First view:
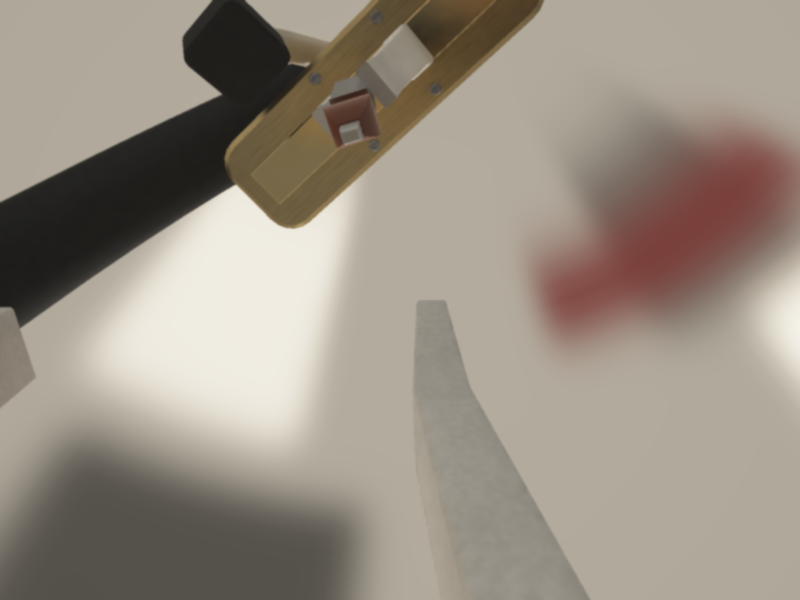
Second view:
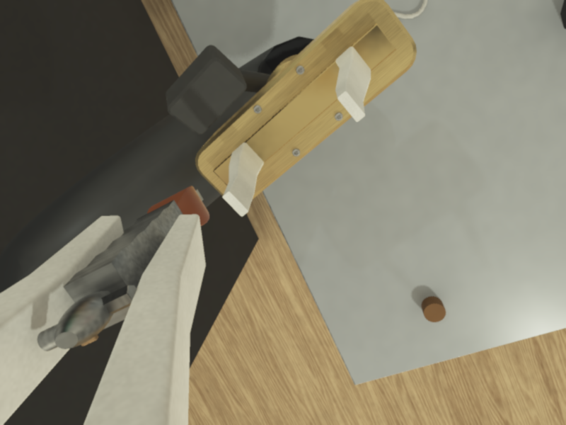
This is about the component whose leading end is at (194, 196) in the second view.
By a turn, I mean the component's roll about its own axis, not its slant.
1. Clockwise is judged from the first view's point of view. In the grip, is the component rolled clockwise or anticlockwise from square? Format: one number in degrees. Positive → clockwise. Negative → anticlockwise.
+26

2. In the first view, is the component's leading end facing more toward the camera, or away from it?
toward
